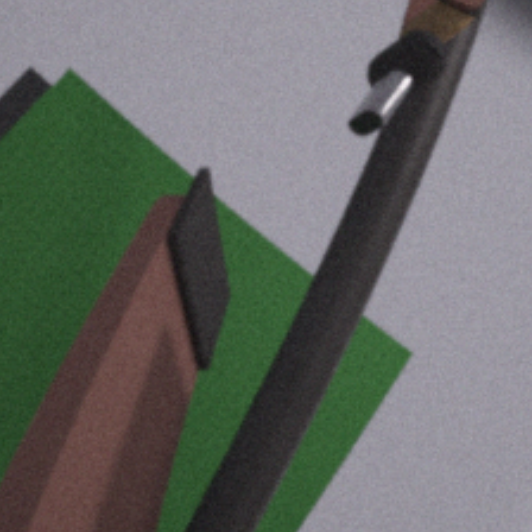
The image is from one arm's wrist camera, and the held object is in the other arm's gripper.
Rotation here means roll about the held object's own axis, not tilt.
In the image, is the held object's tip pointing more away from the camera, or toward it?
toward

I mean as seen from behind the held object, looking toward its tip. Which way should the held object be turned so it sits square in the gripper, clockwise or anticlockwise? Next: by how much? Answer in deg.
14° clockwise
